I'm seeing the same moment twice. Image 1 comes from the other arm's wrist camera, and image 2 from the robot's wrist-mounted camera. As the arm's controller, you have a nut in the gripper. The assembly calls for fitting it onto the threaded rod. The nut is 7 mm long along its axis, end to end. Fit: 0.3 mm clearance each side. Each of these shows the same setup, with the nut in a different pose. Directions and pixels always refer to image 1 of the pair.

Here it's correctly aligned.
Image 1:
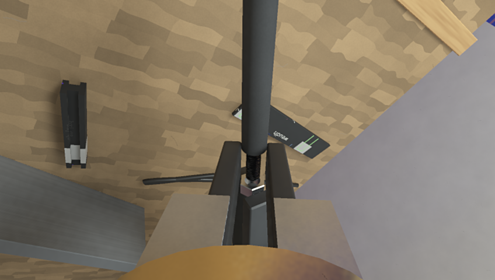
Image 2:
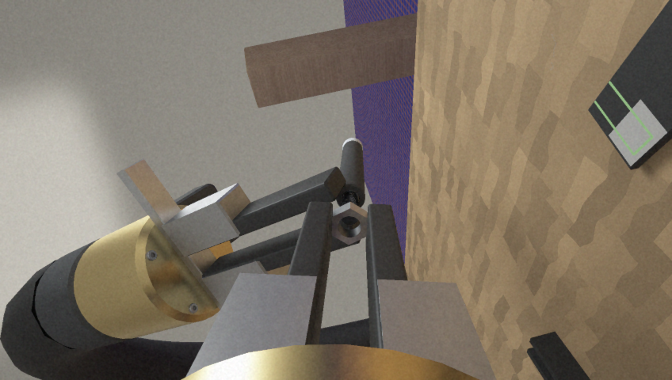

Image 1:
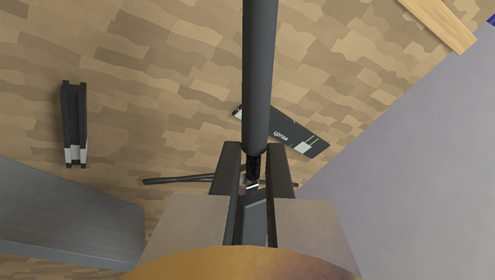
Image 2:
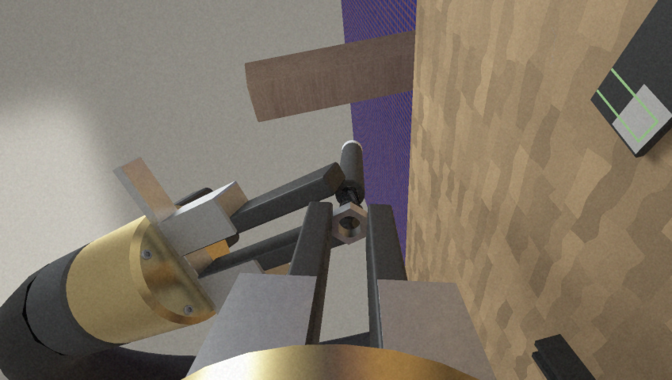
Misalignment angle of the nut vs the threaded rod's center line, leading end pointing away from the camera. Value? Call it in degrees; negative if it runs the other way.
1.2
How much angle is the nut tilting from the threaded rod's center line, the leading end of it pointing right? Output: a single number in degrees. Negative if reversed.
2.0
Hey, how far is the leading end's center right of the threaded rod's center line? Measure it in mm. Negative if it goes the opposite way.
-3.2
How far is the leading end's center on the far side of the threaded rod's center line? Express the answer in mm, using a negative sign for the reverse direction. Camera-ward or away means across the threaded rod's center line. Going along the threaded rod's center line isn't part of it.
-1.4
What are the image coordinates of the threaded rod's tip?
[252, 176]
